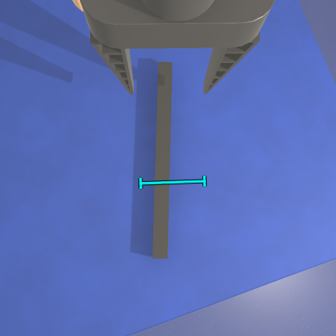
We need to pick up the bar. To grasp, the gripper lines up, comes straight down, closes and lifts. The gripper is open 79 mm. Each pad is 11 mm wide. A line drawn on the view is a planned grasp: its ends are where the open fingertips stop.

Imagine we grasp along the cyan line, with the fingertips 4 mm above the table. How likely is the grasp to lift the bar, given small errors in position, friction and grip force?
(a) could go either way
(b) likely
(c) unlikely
b
